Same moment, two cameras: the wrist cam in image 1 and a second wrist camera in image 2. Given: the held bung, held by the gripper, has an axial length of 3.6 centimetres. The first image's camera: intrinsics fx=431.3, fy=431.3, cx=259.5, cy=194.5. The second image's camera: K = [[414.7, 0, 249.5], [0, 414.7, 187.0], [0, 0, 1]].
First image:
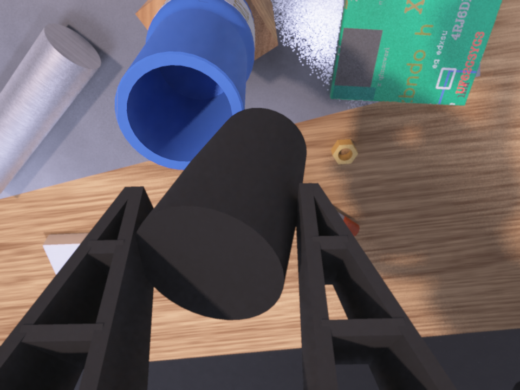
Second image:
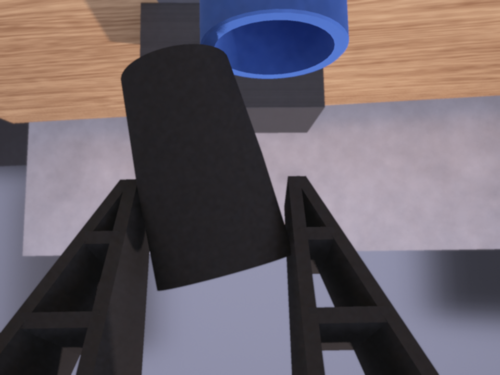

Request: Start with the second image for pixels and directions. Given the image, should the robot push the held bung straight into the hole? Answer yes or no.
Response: No. Tilt the held bung's rear end 13.8 degrees to the left, pivoting on its tip. Move the held bung 18 mm to the right and 4 mm away from the viewer. Then push it straight in.

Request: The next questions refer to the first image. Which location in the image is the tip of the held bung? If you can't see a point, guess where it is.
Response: [262, 149]

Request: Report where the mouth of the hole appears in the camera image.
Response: [179, 116]

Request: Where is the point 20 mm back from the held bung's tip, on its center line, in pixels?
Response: [236, 204]

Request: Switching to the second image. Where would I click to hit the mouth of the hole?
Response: [273, 51]

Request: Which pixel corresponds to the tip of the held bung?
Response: [176, 72]

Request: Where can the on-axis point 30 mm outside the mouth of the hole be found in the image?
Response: [278, 206]

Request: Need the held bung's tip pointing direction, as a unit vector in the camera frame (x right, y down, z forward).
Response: [-0.26, -0.96, 0.13]

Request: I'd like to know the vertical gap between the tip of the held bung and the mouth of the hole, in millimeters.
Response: 6

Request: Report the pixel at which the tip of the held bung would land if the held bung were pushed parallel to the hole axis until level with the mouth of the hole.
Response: [176, 40]

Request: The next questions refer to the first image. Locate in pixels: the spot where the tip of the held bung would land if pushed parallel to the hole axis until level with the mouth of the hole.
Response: [261, 136]

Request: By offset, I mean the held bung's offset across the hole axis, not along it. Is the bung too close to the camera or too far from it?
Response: Too far

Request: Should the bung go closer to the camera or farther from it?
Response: Closer

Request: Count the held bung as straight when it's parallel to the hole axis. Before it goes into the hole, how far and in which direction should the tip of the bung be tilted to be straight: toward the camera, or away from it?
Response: 3.0° away from the camera

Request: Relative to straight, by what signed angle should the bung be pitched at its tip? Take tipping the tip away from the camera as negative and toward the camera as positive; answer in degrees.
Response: -3.0°
